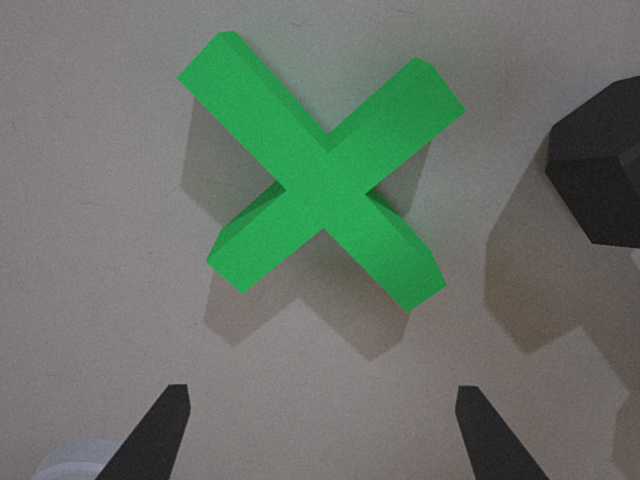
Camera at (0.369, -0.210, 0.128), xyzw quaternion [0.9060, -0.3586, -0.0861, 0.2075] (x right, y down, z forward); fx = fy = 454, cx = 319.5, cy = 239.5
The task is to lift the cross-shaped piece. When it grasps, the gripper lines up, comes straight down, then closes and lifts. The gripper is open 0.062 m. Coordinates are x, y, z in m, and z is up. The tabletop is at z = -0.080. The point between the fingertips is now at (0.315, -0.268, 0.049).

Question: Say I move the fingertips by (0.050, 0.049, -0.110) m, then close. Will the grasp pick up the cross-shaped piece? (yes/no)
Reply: no

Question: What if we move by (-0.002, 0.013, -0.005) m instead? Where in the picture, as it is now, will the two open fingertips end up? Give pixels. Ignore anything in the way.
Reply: (145, 352) and (410, 353)

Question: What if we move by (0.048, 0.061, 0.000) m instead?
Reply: (81, 29) and (475, 28)

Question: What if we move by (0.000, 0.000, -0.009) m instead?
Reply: (198, 369) and (447, 371)
